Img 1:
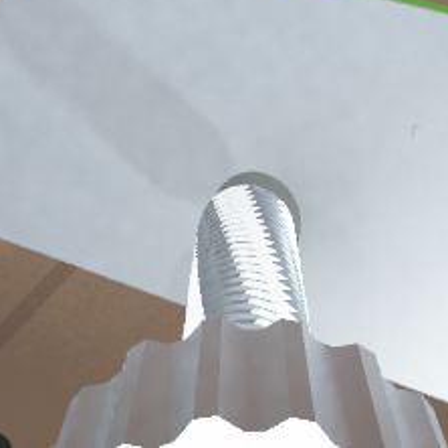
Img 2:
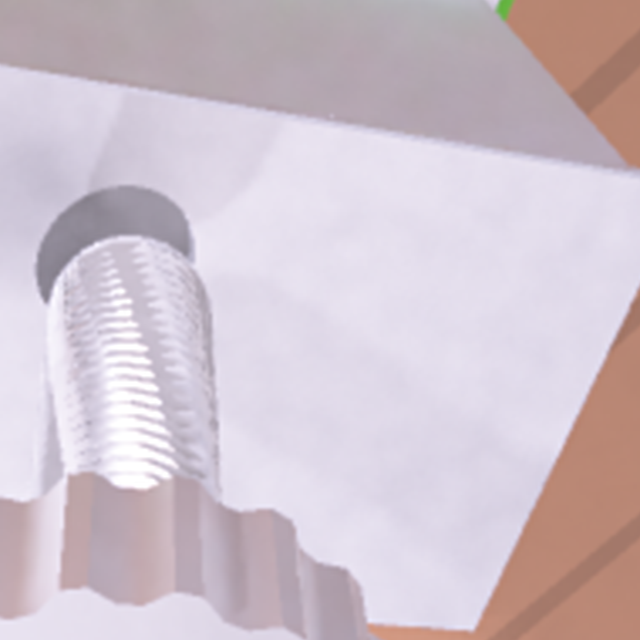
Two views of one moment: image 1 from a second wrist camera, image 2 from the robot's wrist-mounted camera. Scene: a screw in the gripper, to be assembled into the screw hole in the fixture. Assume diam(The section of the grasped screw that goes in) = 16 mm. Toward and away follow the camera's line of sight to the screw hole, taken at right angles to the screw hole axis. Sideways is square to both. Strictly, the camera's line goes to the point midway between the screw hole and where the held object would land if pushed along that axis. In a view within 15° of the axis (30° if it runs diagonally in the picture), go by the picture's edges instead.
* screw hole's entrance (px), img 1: [254, 220]
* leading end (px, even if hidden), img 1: [245, 230]
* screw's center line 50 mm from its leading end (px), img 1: [247, 390]
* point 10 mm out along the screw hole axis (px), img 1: [238, 231]
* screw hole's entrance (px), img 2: [116, 262]
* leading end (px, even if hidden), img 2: [130, 311]
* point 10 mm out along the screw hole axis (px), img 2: [141, 314]
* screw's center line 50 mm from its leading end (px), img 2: [124, 555]
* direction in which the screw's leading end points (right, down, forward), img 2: [0.01, -0.59, 0.81]
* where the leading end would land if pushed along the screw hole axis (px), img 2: [106, 262]
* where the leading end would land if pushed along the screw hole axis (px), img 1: [259, 221]

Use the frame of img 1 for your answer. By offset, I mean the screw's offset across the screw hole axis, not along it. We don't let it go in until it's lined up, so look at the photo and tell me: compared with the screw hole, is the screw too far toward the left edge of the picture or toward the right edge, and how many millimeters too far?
Toward the right edge, 1.0 mm

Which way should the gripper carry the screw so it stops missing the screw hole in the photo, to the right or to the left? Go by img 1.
It should carry it to the left.

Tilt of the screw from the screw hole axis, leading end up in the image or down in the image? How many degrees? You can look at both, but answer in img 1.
up, 9°

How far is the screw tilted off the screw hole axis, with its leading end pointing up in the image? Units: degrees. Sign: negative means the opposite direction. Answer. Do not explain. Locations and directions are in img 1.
9

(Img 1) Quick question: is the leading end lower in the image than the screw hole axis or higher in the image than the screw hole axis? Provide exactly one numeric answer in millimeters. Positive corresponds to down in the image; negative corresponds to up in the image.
0.0

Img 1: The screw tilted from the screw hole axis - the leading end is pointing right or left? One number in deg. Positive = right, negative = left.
-15
